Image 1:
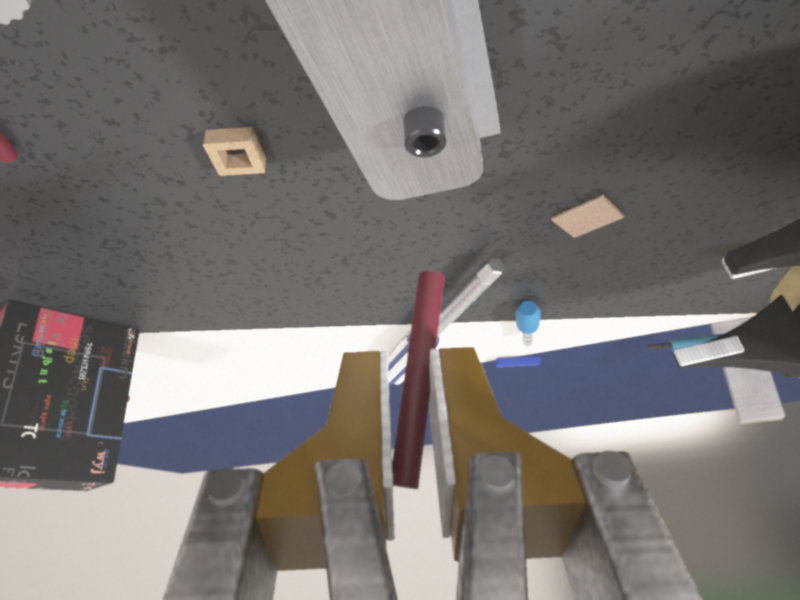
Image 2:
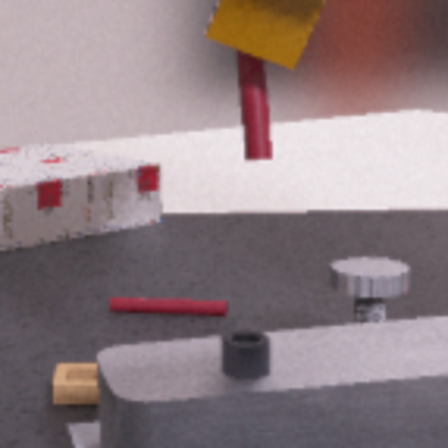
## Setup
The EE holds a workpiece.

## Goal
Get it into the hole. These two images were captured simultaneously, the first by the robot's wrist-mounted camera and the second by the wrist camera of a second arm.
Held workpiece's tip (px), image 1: (431, 276)
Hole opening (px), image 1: (425, 144)
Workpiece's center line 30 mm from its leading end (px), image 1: (410, 437)
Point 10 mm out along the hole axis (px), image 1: (428, 182)
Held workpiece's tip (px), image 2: (259, 160)
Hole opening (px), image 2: (245, 337)
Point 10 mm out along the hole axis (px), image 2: (245, 286)
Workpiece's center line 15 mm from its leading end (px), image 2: (252, 77)
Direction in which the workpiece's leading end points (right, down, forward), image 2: [0.10, 0.99, 0.04]
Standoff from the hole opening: 33.6 mm
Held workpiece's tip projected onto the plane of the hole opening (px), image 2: (259, 335)
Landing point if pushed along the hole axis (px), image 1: (421, 136)
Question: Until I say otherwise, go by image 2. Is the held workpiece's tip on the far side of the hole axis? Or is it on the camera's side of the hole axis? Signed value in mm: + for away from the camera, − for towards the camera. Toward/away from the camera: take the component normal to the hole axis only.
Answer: 1.1
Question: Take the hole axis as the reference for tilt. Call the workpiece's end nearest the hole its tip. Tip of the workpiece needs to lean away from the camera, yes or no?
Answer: Yes
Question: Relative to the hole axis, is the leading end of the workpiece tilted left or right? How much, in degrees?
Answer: Right, 5°
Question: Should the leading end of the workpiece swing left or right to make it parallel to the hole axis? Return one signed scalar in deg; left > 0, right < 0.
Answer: 5
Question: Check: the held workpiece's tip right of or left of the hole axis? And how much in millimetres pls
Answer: Right, 2.6 mm
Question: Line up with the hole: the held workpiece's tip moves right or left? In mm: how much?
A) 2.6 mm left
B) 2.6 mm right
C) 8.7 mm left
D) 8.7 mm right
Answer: A
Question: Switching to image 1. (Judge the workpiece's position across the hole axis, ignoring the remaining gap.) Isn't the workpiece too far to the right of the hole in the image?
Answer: No
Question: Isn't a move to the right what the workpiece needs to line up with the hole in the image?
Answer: Yes
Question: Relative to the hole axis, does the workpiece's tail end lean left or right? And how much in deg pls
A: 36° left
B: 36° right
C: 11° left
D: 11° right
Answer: C
